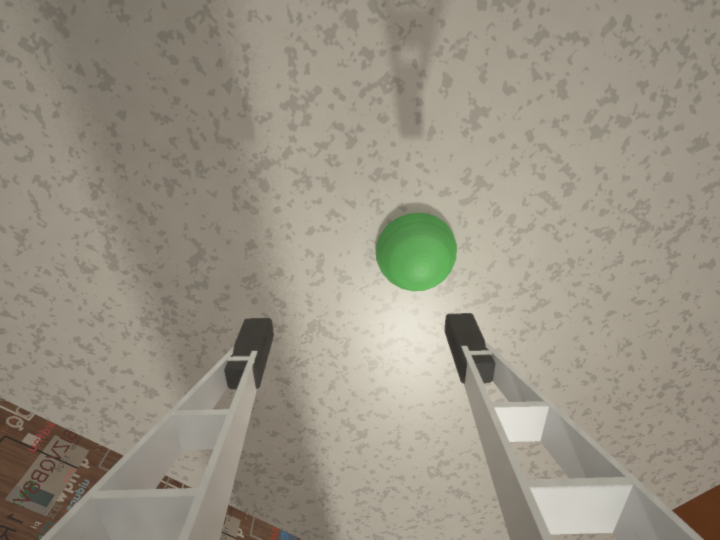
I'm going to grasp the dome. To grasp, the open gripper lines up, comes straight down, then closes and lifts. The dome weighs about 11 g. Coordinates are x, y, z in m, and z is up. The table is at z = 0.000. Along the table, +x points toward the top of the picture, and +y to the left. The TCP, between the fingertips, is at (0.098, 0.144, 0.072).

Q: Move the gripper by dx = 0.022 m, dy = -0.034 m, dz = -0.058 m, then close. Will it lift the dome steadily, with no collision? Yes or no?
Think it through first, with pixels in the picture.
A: Open fingertips: (362, 213) and (497, 210)
Their height above the table: 0.014 m
Way in: clear.
Between the pads: nothing. They close 0.008 m to the side of it.
Answer: No
